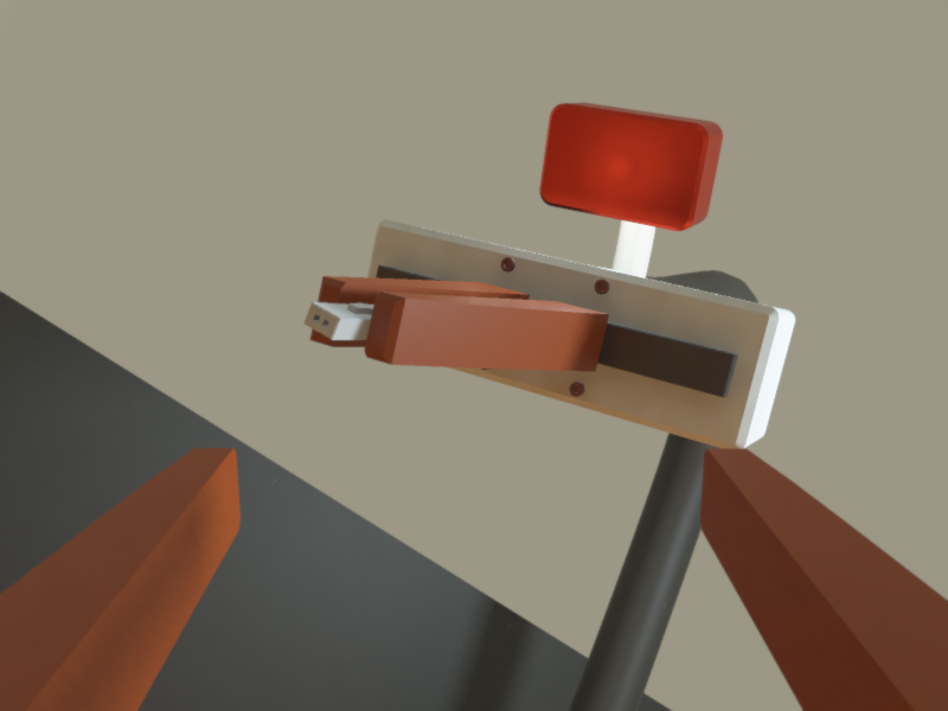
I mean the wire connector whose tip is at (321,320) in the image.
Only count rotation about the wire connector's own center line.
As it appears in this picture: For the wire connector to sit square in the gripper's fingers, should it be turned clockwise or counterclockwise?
counterclockwise
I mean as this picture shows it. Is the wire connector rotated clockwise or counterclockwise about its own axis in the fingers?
clockwise
